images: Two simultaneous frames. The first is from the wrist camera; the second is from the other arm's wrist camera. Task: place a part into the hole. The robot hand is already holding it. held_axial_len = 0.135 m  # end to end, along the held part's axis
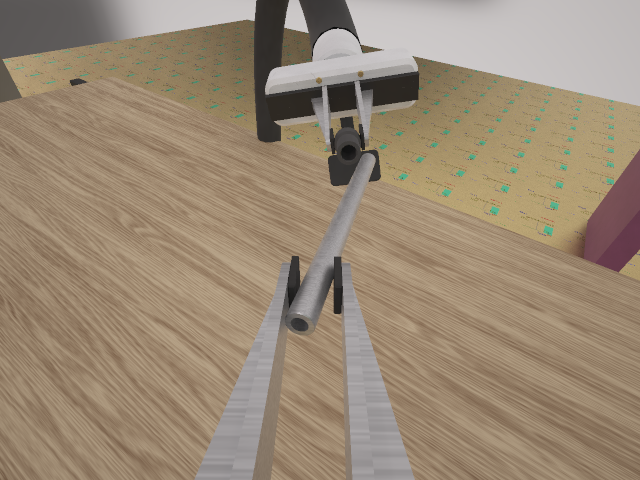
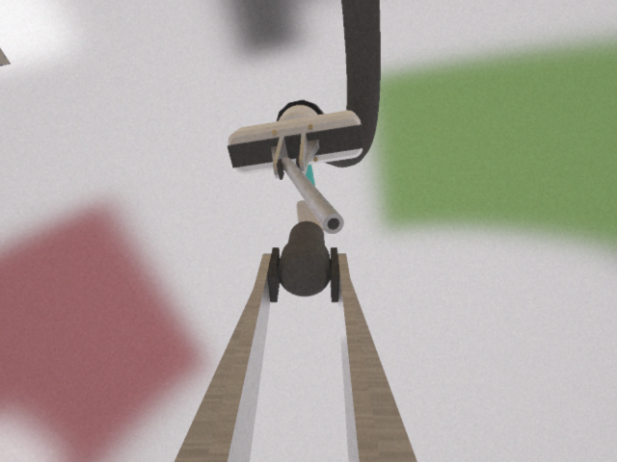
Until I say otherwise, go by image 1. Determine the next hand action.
Swing the part's tail end 13 deg right, pivoting on its leading end. Move the part 10.6 mm left and 6.7 mm toward the camera. Then slide it straight in.
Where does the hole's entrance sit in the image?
[348, 153]
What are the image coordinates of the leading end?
[368, 160]
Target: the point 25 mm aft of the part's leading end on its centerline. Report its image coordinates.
[361, 176]
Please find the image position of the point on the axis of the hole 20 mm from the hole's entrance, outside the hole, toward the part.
[350, 163]
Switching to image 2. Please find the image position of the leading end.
[333, 223]
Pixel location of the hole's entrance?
[306, 237]
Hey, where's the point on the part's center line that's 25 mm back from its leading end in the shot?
[319, 205]
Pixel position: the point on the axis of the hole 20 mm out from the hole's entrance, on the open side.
[307, 221]
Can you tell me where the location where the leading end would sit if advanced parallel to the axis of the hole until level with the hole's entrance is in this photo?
[333, 224]
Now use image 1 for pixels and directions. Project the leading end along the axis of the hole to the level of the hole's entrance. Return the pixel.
[367, 159]
